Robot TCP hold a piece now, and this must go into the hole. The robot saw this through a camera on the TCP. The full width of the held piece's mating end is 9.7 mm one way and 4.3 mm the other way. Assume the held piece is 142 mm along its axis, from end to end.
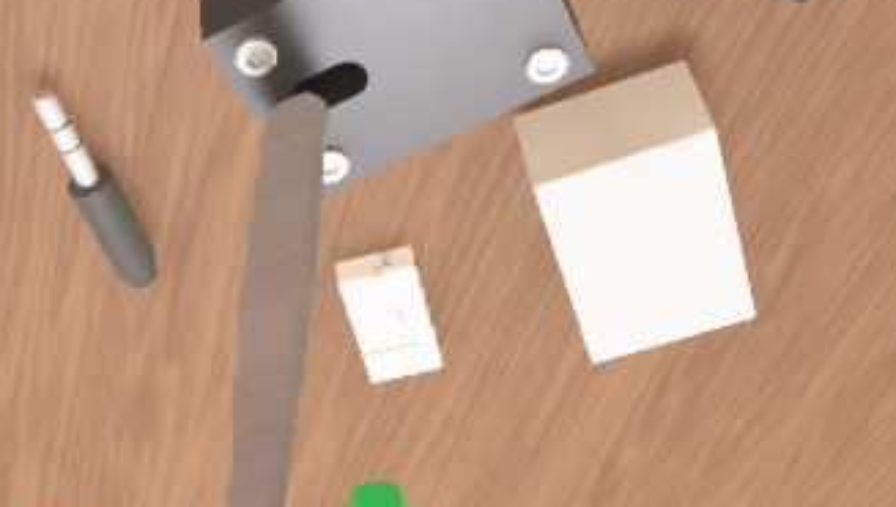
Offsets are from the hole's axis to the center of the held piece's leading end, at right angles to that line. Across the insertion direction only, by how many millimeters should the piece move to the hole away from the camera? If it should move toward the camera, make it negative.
-1.7 mm

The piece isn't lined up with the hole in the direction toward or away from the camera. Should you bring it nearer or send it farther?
Nearer

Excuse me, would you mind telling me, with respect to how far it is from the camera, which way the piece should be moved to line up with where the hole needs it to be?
Nearer the camera

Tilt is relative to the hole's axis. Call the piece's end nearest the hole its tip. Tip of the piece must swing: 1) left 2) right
1

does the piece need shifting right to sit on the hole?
yes

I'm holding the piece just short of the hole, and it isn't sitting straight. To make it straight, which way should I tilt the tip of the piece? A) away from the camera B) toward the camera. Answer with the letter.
B

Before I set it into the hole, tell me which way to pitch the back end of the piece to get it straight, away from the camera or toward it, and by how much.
Away from the camera by 11°
